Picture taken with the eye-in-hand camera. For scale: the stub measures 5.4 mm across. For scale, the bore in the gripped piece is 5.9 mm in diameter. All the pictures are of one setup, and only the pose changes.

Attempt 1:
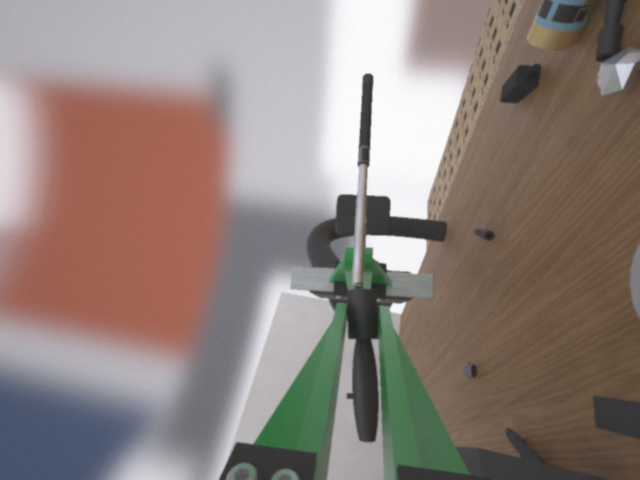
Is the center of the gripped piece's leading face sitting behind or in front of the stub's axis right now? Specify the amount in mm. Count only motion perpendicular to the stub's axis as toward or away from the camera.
Behind, 1 mm
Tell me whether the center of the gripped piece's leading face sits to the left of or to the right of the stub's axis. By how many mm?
Right, 2 mm
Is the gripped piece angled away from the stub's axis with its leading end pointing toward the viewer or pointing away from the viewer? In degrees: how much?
Toward, 3.9°
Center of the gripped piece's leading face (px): x=361, y=291
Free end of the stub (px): x=357, y=284
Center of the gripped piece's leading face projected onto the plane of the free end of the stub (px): x=361, y=285
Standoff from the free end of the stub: 3 mm

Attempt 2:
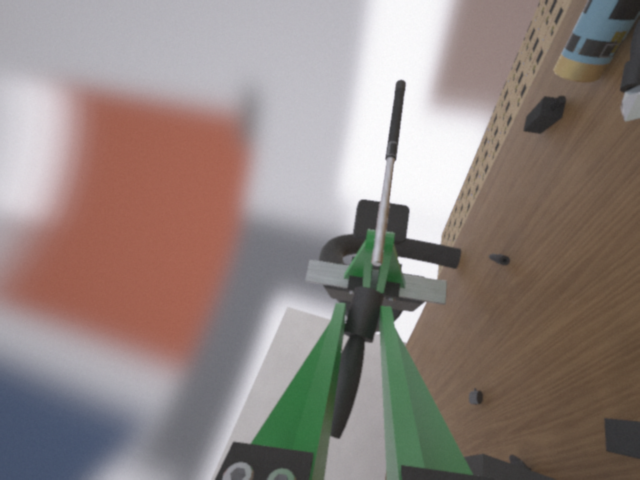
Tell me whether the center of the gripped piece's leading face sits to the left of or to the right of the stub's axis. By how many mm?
Left, 2 mm
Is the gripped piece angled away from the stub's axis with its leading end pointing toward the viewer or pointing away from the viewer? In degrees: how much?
Toward, 0.2°
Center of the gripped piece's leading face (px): x=369, y=292
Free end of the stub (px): x=376, y=264
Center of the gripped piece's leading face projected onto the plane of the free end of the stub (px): x=373, y=263
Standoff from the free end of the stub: 15 mm

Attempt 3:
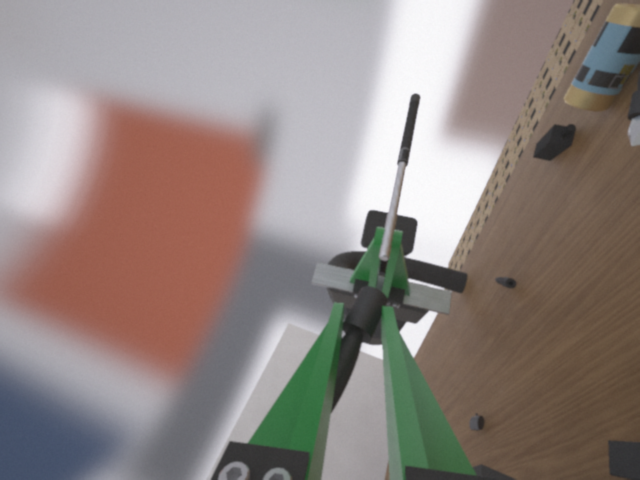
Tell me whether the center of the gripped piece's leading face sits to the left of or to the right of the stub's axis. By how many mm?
Left, 1 mm
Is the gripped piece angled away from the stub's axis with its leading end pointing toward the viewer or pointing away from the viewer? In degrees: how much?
Away, 11.5°
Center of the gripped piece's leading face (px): x=374, y=295
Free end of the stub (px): x=383, y=258
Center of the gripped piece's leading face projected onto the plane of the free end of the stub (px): x=381, y=257
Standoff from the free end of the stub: 22 mm

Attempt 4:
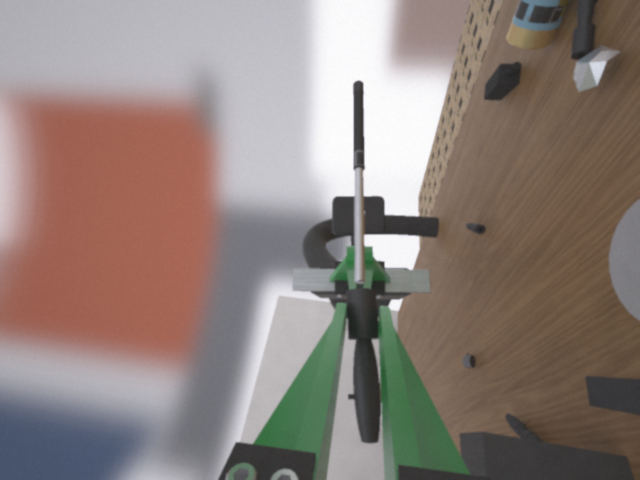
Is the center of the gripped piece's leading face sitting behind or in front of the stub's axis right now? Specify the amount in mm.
In front, 7 mm
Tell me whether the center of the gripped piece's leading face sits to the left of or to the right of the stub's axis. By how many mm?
0 mm
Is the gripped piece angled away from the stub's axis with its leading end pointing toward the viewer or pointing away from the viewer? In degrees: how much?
Toward, 1.5°
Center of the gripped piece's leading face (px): x=360, y=291
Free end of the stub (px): x=359, y=282
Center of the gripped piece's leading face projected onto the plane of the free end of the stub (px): x=360, y=278
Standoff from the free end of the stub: 6 mm

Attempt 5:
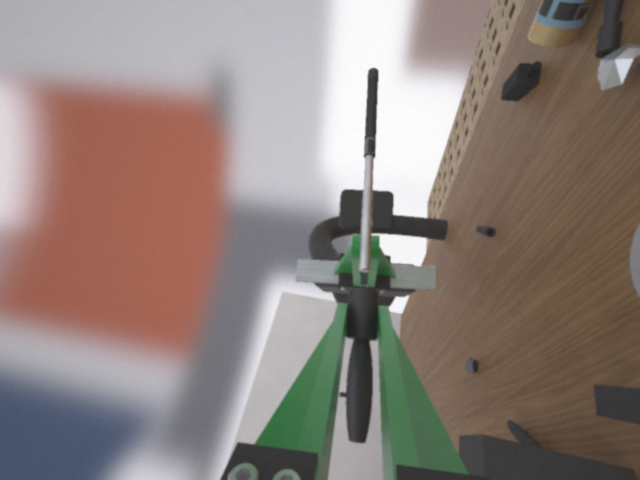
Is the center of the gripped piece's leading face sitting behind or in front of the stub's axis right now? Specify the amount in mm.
0 mm
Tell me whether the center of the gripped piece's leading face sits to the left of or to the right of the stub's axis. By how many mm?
0 mm
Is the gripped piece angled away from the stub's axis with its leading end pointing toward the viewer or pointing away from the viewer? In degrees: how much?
0.0°
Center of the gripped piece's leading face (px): x=363, y=291
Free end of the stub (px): x=364, y=271
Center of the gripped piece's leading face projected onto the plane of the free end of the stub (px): x=364, y=271
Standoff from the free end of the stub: 10 mm

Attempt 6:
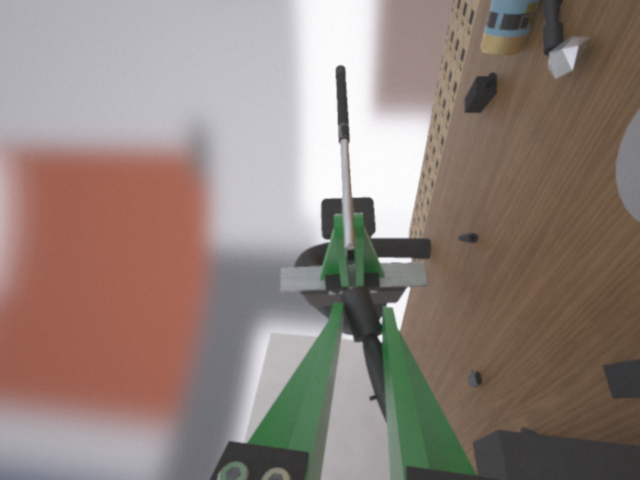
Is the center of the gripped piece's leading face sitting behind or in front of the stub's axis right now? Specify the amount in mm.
Behind, 18 mm
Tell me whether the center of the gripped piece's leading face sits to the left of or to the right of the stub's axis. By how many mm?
Right, 1 mm
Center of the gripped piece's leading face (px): x=353, y=292
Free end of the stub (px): x=349, y=247
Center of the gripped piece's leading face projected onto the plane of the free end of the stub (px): x=352, y=263
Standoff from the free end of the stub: 16 mm

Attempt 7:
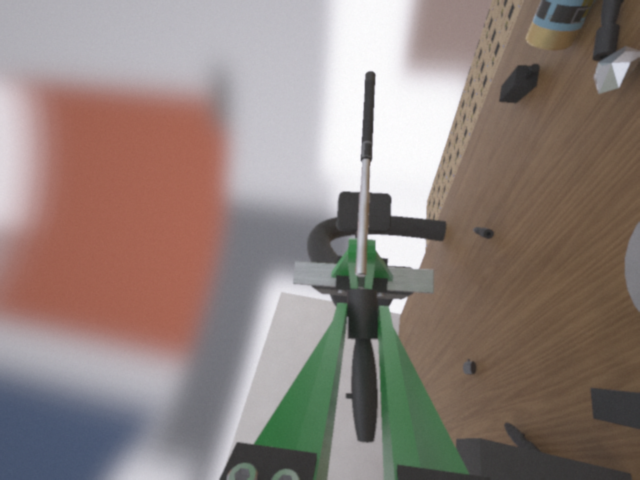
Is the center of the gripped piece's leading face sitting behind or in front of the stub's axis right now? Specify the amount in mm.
In front, 1 mm
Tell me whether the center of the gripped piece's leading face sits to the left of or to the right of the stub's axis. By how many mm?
Right, 1 mm
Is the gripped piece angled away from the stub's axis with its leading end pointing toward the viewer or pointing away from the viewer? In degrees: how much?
Toward, 3.5°
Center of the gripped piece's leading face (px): x=361, y=291
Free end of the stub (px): x=360, y=275
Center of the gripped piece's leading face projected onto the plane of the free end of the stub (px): x=362, y=275
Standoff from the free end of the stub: 8 mm

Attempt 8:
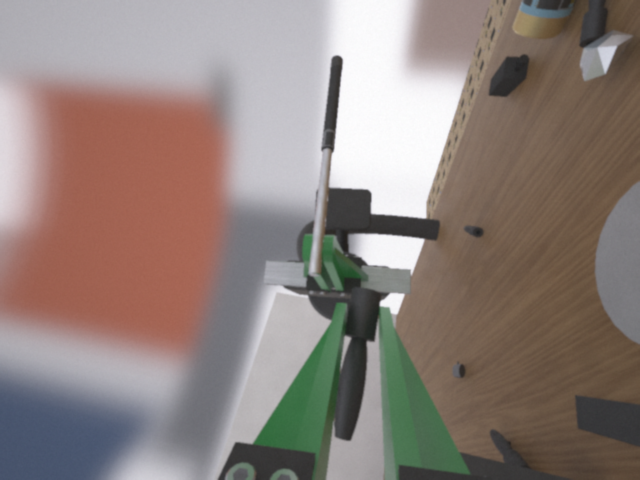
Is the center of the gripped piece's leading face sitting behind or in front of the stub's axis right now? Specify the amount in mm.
Behind, 14 mm
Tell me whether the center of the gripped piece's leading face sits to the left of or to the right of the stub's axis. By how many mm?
Right, 25 mm
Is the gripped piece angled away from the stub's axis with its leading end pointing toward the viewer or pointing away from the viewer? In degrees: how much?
Toward, 0.6°
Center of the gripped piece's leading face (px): x=366, y=291
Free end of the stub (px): x=314, y=275
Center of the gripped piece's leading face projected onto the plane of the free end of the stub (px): x=367, y=287
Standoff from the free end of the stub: 2 mm
